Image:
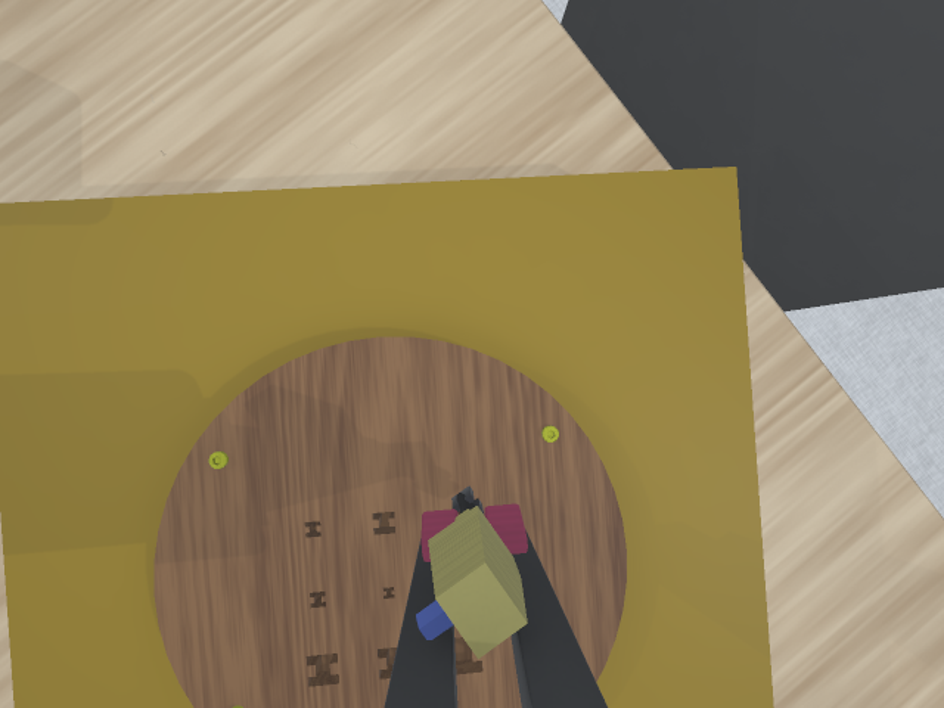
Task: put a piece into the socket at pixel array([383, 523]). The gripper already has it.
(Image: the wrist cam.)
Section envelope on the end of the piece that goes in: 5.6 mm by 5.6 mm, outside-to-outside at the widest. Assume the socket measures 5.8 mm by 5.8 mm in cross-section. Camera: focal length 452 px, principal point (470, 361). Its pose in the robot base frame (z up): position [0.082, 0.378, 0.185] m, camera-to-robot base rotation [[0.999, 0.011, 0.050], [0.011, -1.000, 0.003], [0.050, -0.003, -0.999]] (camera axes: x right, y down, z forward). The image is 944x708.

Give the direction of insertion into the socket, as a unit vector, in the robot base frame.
[0.00, 0.00, -1.00]

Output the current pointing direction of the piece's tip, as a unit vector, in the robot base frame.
[0.00, 0.00, -1.00]

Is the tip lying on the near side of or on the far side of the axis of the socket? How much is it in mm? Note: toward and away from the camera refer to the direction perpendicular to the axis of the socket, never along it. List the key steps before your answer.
Tip at (466, 500), socket at (383, 523)
Gap along the axis ≈ 5.9 mm
Pushed straight in, it lands at (465, 493)
Its miss has a component of 40.7 px to the near side
Scale that way ≈ 3.71 px/mm
Offset = 40.7 / 3.71 = 11.0 mm
Answer: Near side, 11.0 mm

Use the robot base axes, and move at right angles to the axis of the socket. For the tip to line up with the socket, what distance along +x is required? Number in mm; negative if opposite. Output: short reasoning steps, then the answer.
Move right ≈ -20.6 mm, along [0.99, -0.15, 0.00]
Move to the far side ≈ 11.0 mm, along [-0.15, -0.99, 0.00]
x: -20.6 × 0.99 + 11.0 × -0.15 = -22.0 mm
Answer: -22.0

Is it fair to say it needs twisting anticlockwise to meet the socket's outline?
No

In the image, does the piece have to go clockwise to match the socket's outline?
Yes.

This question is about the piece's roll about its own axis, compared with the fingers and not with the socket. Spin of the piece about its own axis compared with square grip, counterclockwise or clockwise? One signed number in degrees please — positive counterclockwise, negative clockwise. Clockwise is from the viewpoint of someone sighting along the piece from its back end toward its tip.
31

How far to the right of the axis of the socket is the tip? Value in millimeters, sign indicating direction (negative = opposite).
20.6

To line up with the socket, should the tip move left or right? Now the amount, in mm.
Left, 20.6 mm

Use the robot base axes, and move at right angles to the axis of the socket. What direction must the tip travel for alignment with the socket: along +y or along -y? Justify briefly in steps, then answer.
Move right ≈ -20.6 mm, along [0.99, -0.15, 0.00]
Move to the far side ≈ 11.0 mm, along [-0.15, -0.99, 0.00]
y: -20.6 × -0.15 + 11.0 × -0.99 = -7.8 mm
Answer: -y

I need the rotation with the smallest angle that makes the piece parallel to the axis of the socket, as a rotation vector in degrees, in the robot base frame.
[0, 0, 0]
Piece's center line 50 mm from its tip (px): (480, 602)
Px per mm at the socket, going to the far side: 3.7
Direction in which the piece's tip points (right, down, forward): [-0.05, 0.00, 1.00]
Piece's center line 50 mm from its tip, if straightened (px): (480, 602)
